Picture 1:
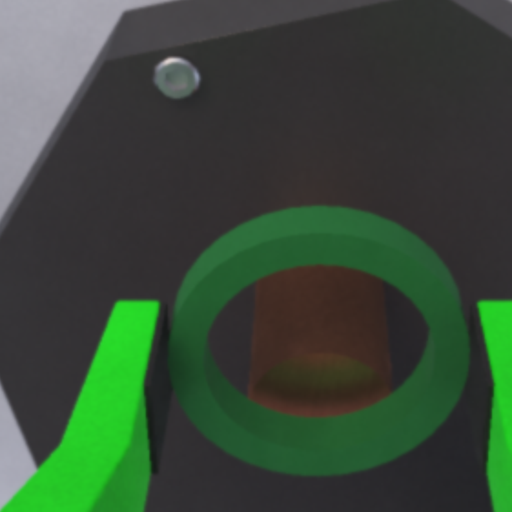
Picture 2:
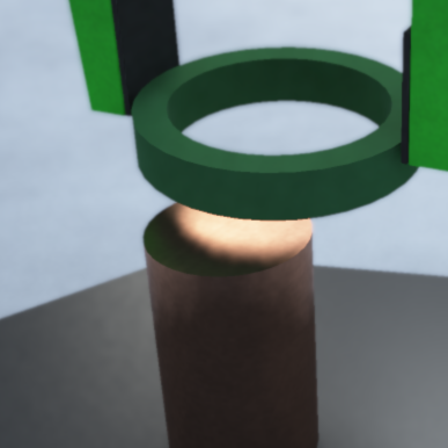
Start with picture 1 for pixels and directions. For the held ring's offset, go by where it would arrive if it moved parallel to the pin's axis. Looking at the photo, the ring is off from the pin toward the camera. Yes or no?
Yes
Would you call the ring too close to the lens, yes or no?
Yes
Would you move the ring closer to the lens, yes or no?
No
